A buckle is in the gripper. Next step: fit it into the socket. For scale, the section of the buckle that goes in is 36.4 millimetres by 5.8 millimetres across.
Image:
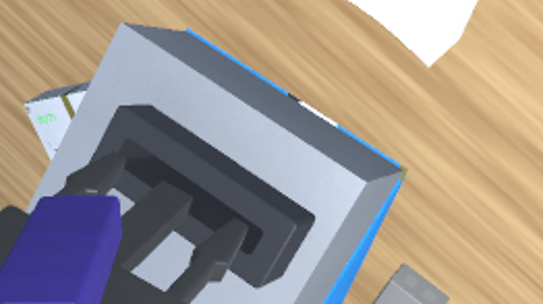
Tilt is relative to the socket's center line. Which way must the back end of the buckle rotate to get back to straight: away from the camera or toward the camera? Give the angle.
Toward the camera, 9°
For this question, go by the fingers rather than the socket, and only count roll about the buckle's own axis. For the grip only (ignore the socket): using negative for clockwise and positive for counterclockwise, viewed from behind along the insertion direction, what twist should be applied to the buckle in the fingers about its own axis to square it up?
22°
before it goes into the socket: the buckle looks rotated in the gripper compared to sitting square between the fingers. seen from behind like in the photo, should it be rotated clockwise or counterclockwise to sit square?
counterclockwise
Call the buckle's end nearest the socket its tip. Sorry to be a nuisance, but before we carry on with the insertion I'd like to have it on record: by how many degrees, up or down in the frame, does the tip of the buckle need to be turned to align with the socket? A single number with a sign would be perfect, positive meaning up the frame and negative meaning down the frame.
-19°
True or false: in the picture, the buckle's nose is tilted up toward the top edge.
True
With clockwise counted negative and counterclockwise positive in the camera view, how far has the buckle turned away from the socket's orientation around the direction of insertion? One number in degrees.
+3°
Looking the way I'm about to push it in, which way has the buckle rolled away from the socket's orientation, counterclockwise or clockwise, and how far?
Counterclockwise, 3°.
